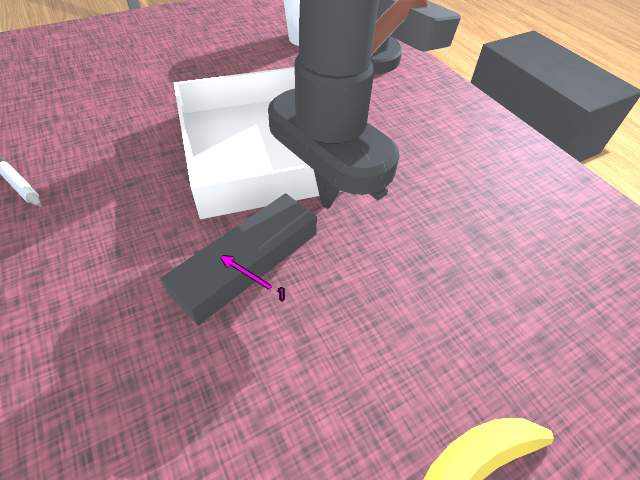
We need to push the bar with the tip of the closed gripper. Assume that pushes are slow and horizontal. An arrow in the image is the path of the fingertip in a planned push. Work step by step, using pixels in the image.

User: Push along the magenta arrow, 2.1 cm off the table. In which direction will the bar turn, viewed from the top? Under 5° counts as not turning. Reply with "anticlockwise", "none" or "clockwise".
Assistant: Center of mass: (245, 254)
Path: (269, 287) to (223, 257)
Looking along the push, its line passes 1.8 cm left of the center of mass.
Pushing on the left turns it clockwise.
Answer: clockwise
